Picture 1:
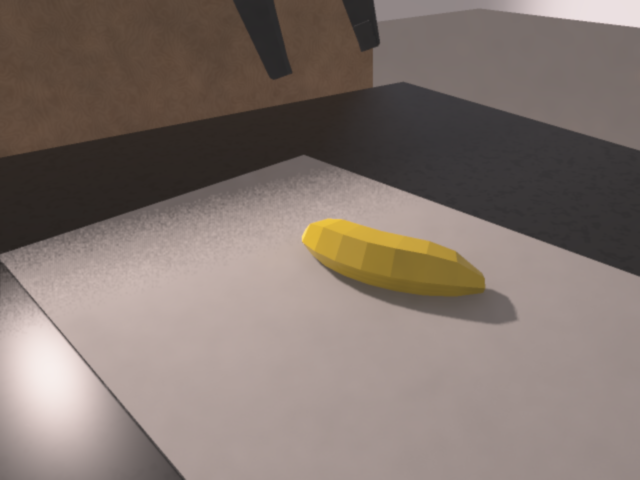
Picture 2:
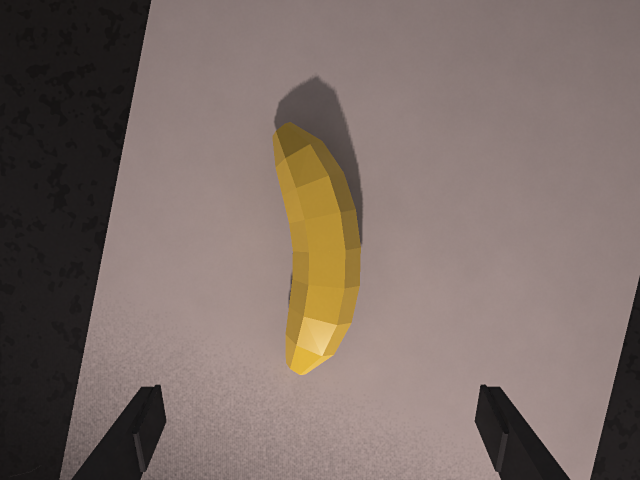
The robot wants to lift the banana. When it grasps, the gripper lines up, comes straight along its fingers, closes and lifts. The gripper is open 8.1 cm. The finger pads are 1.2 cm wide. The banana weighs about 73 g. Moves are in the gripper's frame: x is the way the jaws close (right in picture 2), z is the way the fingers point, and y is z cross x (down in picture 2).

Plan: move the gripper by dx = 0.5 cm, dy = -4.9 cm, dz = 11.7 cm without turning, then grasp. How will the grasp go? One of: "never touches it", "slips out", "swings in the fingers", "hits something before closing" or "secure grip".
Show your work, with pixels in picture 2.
Open fingertips: [242, 133] and [421, 133]
Their height above the table: 3.8 cm
Way in: clear.
Between the pads: nothing. They close 1.6 cm short of it.
Answer: never touches it

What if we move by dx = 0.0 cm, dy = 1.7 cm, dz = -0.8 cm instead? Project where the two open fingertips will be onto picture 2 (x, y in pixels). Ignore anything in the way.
[162, 477] and [478, 477]

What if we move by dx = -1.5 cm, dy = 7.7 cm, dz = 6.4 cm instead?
[198, 436] and [378, 436]

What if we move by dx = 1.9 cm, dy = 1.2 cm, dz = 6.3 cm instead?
[265, 312] and [470, 312]
